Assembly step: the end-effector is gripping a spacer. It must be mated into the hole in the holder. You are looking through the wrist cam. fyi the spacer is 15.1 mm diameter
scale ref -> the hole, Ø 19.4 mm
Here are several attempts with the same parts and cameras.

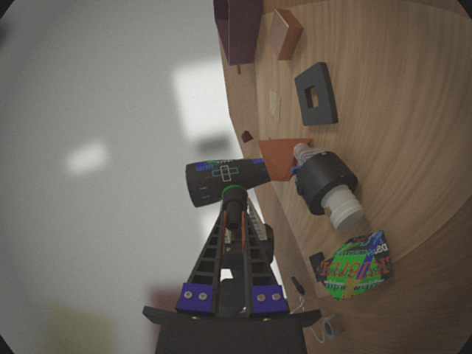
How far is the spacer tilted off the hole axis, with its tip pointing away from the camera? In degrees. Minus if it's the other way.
+2.2

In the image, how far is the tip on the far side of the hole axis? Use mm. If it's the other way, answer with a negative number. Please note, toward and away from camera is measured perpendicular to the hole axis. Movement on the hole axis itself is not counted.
-4.4

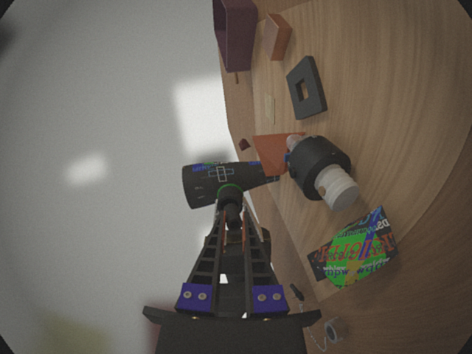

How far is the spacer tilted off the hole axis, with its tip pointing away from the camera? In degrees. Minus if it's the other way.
+6.0

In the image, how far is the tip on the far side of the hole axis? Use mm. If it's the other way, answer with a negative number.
+1.9

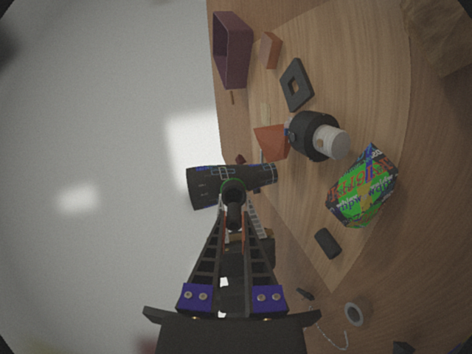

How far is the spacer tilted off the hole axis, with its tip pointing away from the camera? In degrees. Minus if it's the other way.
-11.1

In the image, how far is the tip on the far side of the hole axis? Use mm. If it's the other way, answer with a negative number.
+8.0

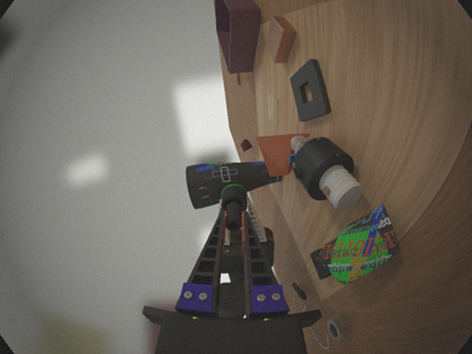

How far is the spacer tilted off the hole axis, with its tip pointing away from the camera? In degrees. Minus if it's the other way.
-0.1

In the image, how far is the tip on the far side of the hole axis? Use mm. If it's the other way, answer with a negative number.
-1.1

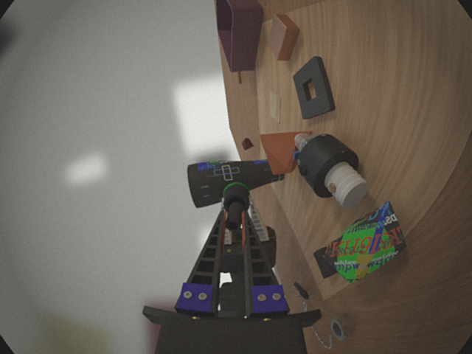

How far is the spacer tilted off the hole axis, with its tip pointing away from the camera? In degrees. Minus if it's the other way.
-0.3

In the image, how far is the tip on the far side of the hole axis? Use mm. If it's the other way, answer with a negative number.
+1.2
